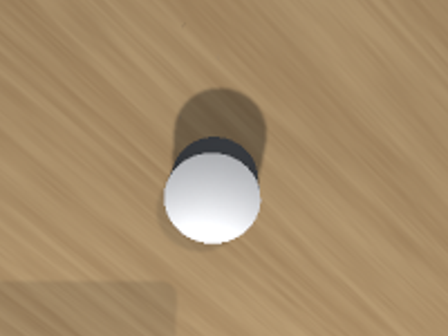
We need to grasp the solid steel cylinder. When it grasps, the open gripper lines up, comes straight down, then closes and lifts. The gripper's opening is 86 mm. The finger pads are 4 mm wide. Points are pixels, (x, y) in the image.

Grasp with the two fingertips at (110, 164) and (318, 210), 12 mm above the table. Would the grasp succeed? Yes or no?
Yes
